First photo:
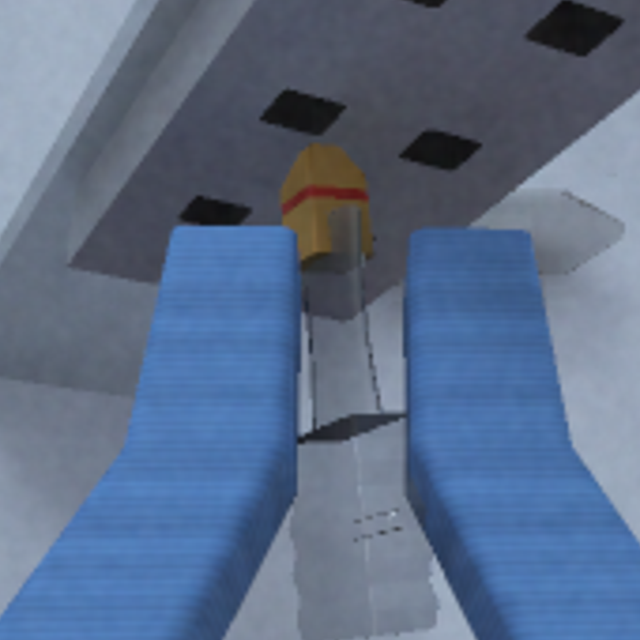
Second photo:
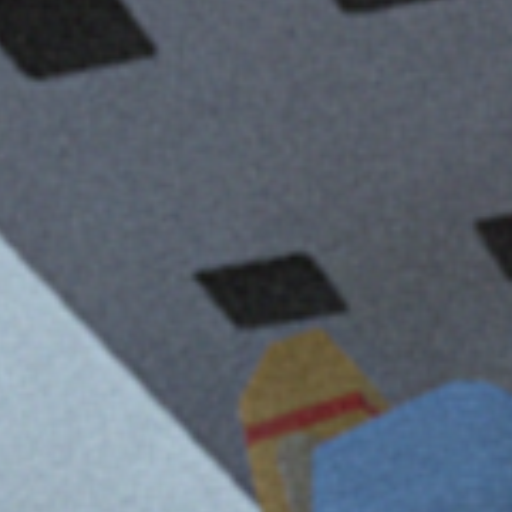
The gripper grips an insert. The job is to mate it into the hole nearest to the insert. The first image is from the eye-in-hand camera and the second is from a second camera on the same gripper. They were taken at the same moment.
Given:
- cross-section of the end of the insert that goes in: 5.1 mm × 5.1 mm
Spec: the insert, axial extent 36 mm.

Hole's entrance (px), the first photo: (302, 113)
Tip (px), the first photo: (319, 150)
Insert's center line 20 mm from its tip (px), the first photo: (344, 410)
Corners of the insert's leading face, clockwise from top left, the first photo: (298, 154), (311, 143), (340, 146), (326, 157)
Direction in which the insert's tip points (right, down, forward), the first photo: [-0.12, -0.96, 0.26]
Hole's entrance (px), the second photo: (272, 292)
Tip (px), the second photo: (303, 347)
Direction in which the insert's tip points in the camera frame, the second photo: [-0.22, -0.90, 0.36]
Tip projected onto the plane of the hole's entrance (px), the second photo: (304, 285)
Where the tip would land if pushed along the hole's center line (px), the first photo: (320, 117)

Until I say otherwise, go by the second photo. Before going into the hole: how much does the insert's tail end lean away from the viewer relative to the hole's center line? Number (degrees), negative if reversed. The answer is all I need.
1.3

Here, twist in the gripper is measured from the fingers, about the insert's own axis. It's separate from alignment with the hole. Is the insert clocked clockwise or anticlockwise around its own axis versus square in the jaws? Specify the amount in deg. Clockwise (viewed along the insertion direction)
27.5° clockwise

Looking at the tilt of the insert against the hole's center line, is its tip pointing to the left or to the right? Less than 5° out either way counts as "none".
Left

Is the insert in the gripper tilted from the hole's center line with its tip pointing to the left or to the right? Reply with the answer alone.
Left

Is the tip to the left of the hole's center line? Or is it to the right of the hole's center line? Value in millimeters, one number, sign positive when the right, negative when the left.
1.3

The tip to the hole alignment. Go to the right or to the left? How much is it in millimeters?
1.3 mm left
